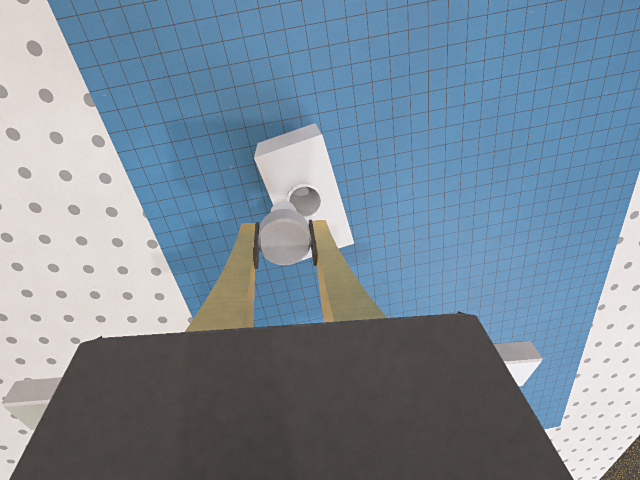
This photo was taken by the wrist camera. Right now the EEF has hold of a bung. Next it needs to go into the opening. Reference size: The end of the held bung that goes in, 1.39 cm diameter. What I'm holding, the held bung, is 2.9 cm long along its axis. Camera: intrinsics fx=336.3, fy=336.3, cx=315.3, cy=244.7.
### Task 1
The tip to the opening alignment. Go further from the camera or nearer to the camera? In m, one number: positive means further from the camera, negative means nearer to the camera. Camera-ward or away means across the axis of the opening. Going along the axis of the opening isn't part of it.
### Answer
-0.001
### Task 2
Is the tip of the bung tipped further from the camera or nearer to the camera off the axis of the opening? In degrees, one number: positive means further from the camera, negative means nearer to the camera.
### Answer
0
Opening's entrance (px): (305, 201)
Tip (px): (283, 212)
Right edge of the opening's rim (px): (320, 200)
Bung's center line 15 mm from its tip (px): (284, 227)
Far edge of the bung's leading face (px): (285, 223)
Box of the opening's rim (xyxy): [289, 186, 320, 216]
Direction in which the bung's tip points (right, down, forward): [-0.10, -0.48, 0.87]
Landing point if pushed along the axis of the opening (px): (283, 205)
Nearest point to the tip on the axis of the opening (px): (306, 208)
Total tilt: 0°
